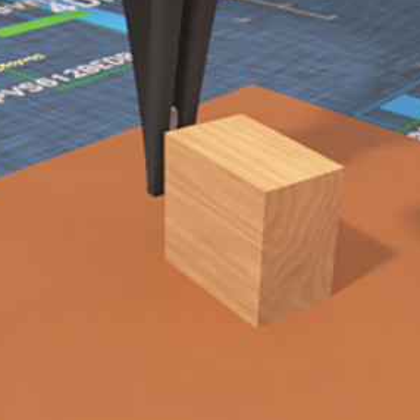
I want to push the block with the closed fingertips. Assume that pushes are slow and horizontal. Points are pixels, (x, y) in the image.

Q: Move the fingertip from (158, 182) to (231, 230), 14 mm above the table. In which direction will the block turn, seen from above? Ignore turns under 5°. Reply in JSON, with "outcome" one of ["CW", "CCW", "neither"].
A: {"outcome": "neither"}
